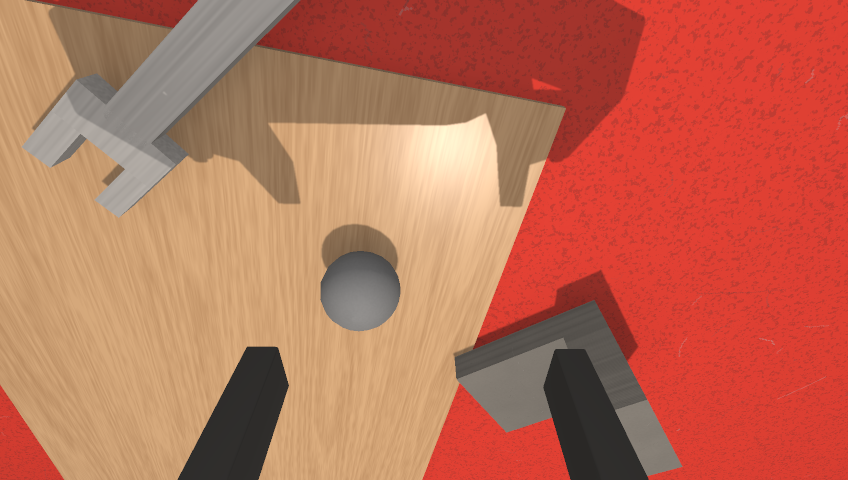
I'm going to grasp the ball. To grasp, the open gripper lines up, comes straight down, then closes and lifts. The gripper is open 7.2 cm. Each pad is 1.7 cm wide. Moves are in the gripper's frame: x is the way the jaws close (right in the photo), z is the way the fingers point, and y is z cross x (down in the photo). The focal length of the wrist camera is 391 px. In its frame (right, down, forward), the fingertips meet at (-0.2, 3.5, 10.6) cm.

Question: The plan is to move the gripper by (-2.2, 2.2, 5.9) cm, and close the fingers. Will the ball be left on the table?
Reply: No.
